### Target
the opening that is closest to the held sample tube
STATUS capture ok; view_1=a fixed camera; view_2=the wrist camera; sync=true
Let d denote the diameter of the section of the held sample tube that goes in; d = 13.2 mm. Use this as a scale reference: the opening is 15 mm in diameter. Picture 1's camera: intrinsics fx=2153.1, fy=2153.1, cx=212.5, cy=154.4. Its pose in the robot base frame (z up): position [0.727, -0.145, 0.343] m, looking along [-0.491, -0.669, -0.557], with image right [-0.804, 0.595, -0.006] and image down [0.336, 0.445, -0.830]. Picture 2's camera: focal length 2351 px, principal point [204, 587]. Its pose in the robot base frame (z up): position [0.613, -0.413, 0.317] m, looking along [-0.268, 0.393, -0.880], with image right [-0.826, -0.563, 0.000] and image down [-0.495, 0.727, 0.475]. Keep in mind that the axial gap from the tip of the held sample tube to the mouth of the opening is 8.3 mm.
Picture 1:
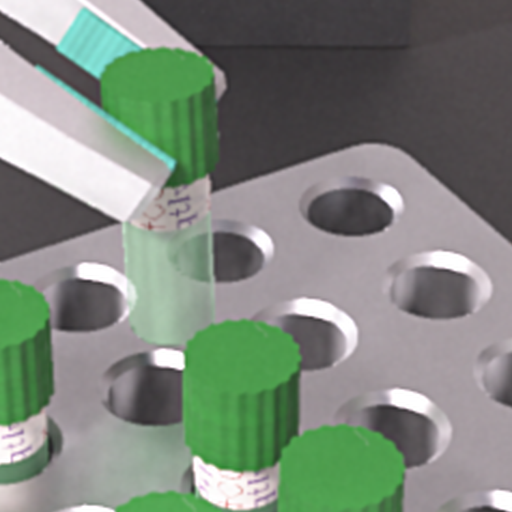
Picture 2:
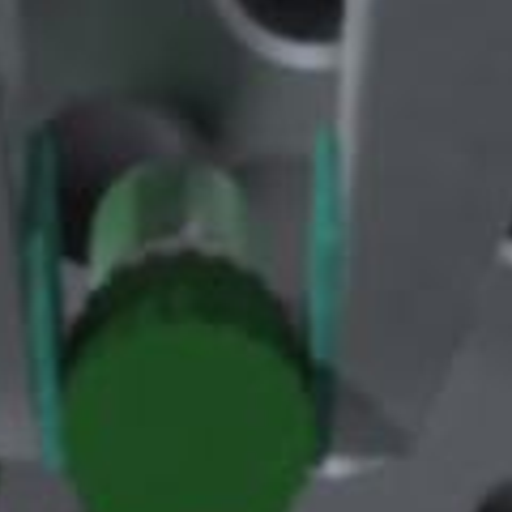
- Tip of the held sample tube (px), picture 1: [172, 324]
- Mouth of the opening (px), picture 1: [156, 387]
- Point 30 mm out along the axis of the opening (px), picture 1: [152, 229]
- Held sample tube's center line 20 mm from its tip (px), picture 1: [166, 214]
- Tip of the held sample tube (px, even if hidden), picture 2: [174, 235]
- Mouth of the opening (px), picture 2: [107, 192]
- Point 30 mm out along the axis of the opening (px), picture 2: [91, 329]
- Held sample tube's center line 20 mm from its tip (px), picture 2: [180, 317]
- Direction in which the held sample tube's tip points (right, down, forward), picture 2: [-0.03, -0.43, 0.90]
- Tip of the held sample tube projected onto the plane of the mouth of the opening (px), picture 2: [176, 200]
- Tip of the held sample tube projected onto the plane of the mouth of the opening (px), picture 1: [173, 366]
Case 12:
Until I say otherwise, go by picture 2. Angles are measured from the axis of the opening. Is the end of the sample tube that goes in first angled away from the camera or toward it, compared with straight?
away
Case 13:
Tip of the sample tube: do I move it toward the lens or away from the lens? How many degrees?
Toward the lens, 3°
